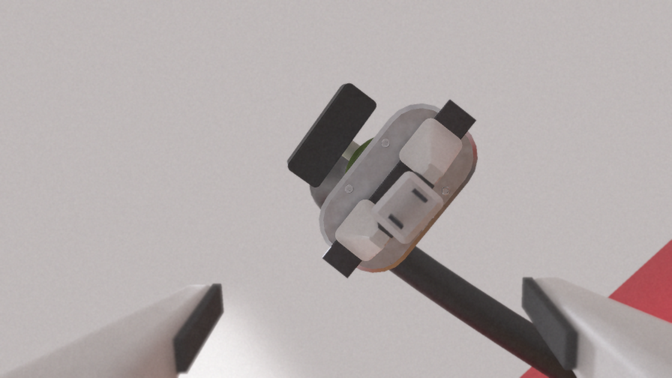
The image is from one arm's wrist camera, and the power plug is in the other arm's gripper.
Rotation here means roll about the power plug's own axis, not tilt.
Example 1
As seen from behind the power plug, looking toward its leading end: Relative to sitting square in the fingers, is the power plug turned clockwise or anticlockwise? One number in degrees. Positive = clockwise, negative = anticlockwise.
-3
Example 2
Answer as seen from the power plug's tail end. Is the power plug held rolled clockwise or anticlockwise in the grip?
anticlockwise
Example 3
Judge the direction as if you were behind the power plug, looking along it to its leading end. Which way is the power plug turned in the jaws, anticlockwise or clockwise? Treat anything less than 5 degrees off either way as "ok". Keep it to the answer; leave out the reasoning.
ok
